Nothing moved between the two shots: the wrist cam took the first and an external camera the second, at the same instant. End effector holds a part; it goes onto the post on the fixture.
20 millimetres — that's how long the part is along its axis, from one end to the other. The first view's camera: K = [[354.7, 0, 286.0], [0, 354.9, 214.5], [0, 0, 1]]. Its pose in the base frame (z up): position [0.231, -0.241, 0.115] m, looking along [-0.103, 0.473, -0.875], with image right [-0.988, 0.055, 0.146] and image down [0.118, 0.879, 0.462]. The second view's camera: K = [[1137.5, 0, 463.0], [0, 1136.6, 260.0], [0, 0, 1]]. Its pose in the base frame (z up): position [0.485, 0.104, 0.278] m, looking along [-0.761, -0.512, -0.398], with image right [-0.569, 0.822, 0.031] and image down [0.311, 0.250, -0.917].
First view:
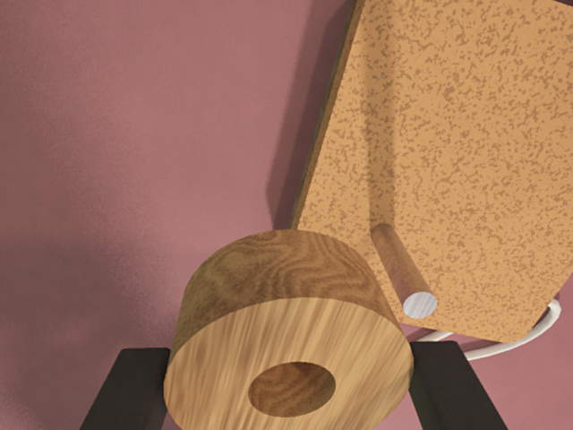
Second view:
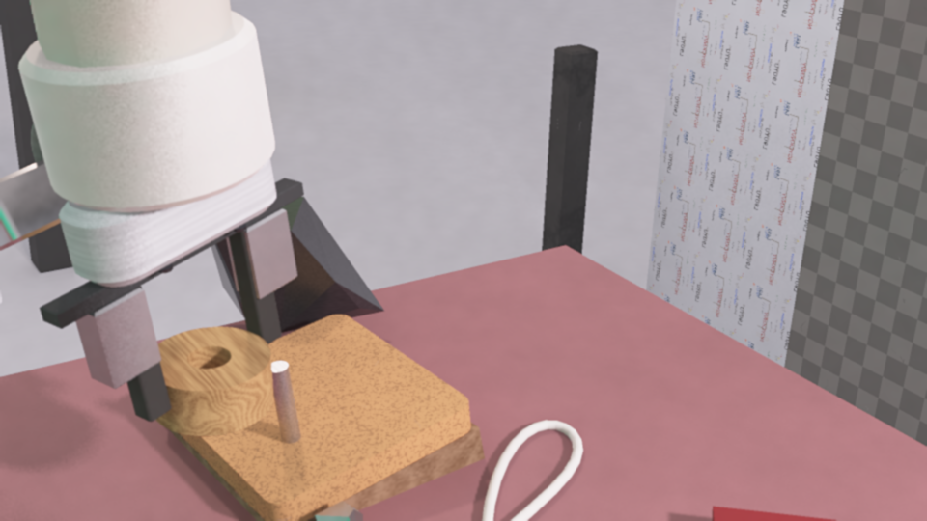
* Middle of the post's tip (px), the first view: (420, 305)
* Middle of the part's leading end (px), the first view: (282, 312)
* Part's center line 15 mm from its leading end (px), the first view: (289, 368)
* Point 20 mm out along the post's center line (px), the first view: (457, 375)
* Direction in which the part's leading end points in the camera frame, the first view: [-0.10, -0.49, 0.86]
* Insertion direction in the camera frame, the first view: [-0.01, -0.44, 0.90]
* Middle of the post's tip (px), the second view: (278, 366)
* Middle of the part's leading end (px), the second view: (213, 401)
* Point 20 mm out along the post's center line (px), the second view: (270, 324)
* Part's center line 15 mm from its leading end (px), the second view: (210, 368)
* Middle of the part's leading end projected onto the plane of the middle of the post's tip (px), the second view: (214, 407)
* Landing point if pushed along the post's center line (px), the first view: (282, 304)
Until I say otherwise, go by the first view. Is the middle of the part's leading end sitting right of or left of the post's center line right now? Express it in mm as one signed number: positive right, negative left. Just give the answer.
-32
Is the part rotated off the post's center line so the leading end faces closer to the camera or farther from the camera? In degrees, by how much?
Closer, 5 degrees
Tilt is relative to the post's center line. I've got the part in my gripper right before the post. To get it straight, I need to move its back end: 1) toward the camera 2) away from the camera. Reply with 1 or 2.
1
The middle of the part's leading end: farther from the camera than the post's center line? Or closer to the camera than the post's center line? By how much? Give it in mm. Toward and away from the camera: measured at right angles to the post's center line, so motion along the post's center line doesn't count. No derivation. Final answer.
Closer, 10 mm
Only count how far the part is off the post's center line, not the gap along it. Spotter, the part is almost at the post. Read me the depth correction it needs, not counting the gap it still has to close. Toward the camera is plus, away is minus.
-10 mm
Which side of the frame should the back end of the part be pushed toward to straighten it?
Left
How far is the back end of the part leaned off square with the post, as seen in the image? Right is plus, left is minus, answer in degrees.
4°
